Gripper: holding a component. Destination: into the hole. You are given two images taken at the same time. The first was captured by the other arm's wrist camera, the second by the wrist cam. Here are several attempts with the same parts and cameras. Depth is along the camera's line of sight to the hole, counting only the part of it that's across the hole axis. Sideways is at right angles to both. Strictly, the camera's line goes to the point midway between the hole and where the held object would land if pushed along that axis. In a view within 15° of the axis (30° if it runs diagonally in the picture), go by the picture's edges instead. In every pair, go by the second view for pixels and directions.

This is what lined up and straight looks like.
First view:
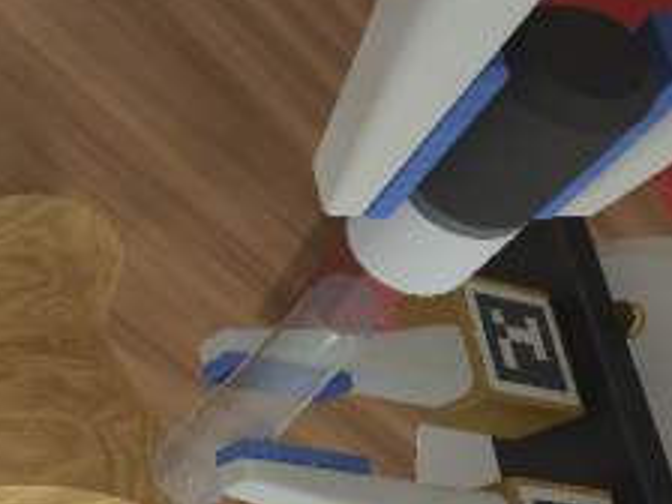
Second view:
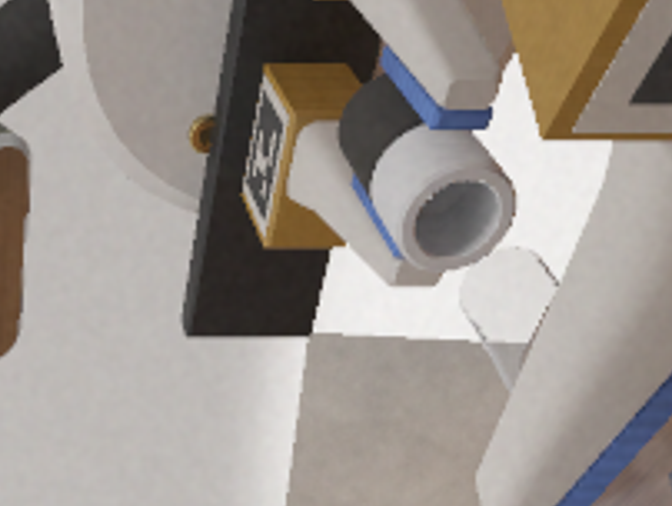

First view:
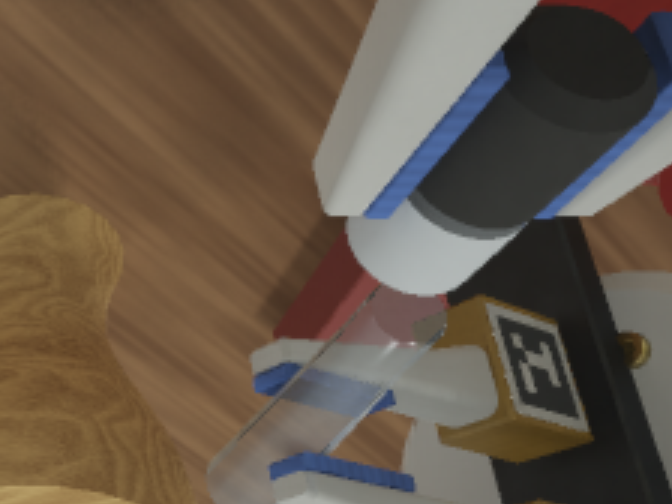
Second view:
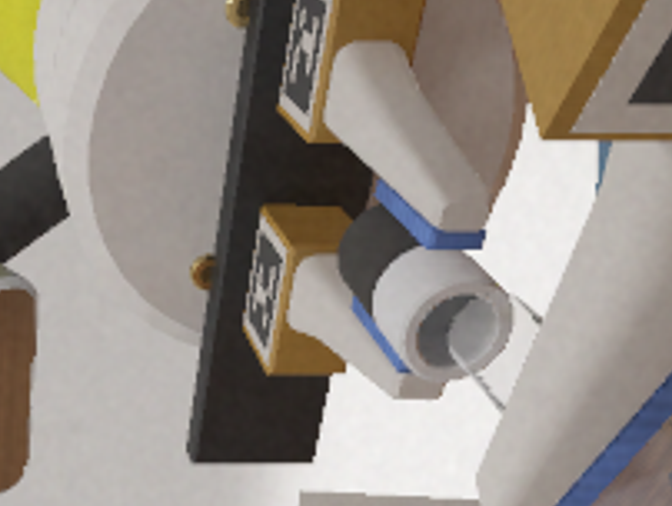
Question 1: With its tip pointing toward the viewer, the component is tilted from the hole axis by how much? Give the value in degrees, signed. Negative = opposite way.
-2
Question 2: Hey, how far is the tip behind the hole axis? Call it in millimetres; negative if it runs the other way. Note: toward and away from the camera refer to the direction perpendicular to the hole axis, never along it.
-4.0
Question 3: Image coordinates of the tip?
(488, 330)
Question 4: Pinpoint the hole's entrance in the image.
(457, 332)
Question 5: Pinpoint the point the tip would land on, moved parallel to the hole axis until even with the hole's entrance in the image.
(450, 289)

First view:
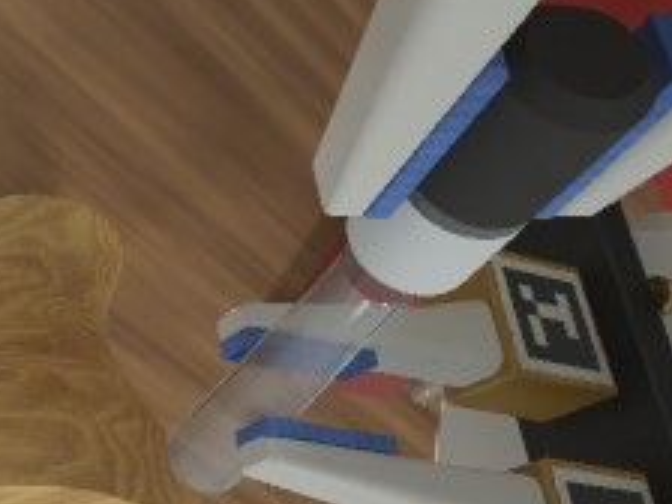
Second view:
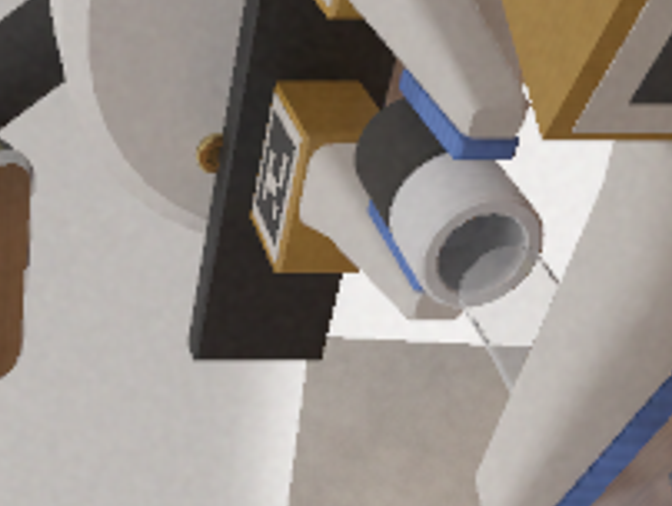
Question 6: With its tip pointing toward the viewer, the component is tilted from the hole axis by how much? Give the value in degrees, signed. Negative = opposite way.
0
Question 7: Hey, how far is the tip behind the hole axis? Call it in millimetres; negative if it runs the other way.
0.0
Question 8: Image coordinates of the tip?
(501, 282)
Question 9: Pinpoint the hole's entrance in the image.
(481, 255)
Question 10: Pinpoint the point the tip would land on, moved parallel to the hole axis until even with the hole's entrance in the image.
(481, 254)

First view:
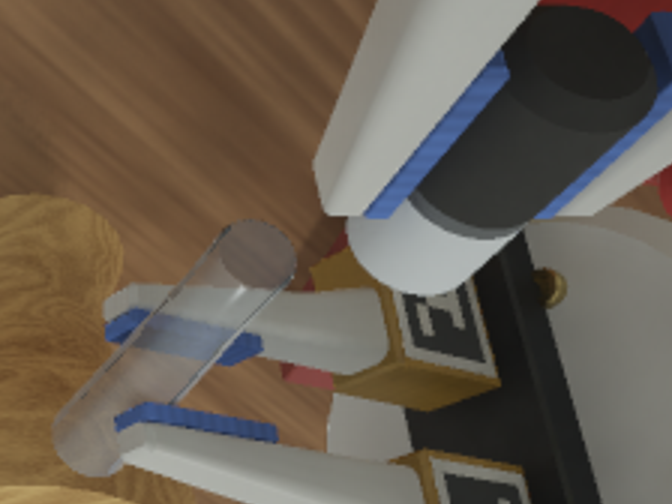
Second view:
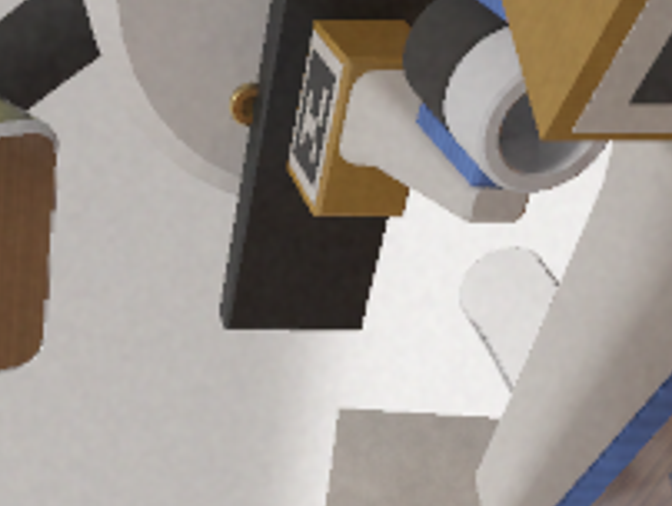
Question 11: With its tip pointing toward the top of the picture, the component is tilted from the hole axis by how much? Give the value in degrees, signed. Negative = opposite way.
4
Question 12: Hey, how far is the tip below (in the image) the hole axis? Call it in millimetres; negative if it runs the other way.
12.0
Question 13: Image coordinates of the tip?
(500, 284)
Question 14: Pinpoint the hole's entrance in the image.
(549, 128)
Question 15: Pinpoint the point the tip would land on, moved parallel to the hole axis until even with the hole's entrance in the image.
(495, 277)

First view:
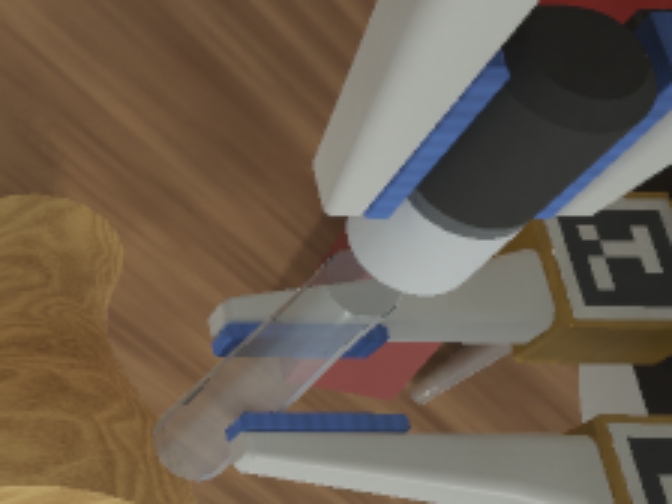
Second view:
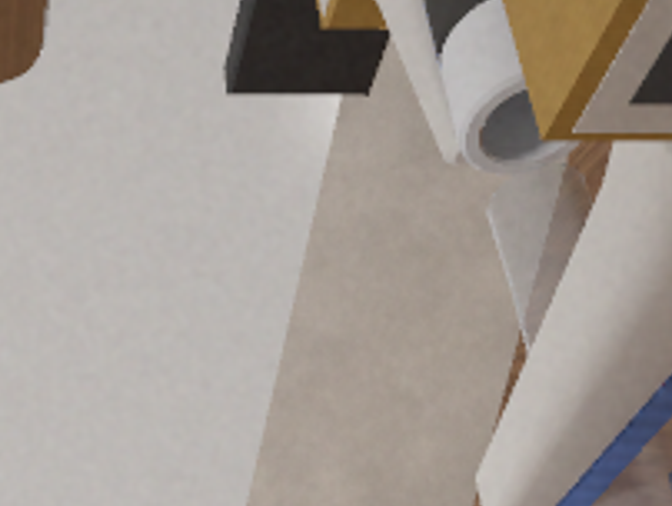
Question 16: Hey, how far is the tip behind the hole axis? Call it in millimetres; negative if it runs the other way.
0.7
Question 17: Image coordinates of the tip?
(534, 196)
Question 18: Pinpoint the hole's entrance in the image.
(531, 125)
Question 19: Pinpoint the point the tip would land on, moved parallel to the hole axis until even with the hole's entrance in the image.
(518, 137)

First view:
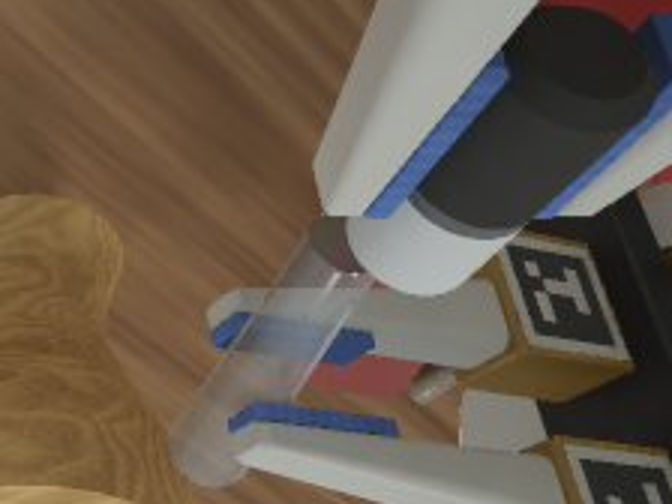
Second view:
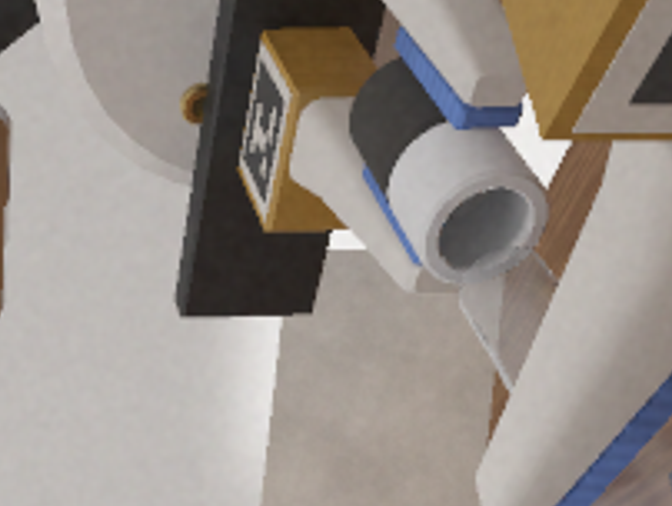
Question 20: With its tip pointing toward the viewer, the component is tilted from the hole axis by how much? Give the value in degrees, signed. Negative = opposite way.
-4
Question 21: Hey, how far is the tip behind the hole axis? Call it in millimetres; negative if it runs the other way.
3.5
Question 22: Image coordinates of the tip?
(500, 284)
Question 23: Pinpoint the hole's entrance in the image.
(485, 231)
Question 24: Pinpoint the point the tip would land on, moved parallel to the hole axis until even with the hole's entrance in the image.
(490, 268)
